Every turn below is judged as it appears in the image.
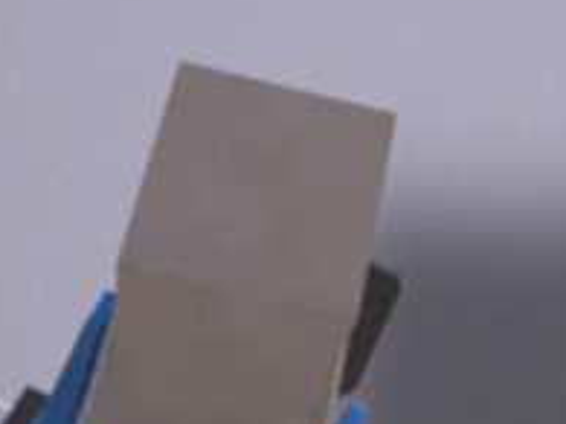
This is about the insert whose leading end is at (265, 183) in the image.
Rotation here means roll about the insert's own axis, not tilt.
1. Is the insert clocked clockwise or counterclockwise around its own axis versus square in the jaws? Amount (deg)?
Counterclockwise, 12°

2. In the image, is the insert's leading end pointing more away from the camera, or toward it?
Toward
